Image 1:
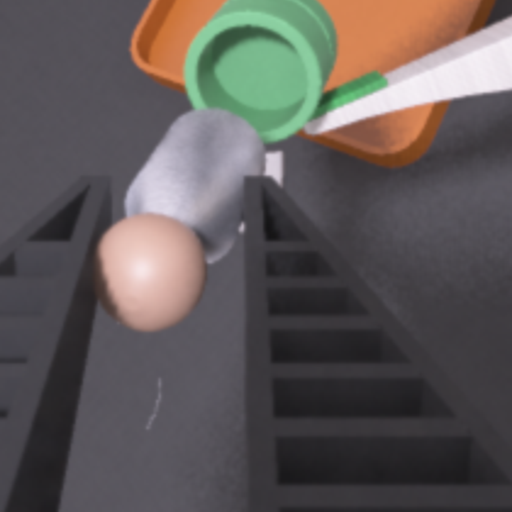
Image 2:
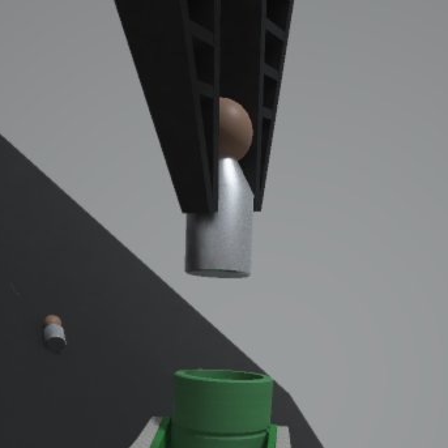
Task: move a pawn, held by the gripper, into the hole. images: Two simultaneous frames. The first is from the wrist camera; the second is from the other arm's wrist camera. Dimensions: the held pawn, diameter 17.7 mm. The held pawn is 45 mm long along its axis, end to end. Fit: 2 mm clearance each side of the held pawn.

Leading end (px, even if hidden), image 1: [215, 155]
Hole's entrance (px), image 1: [251, 79]
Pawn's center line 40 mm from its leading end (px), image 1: [142, 283]
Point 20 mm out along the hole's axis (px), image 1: [226, 119]
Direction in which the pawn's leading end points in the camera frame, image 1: [0.22, -0.33, 0.92]
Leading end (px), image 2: [218, 274]
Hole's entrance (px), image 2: [224, 374]
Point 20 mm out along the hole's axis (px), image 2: [228, 300]
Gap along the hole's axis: 27 mm
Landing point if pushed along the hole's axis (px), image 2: [212, 373]
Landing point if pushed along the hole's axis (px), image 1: [250, 98]
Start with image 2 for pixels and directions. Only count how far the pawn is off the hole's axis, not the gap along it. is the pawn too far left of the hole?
yes
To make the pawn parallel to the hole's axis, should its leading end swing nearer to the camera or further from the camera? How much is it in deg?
Further, 1°
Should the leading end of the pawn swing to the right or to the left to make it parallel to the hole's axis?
Left
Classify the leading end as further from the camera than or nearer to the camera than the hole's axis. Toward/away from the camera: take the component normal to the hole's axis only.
Further
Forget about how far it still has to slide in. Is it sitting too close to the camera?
No
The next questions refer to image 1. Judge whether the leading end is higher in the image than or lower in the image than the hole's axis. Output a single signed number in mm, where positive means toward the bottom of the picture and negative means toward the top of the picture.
+4
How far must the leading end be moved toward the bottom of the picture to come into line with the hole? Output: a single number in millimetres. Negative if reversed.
-4
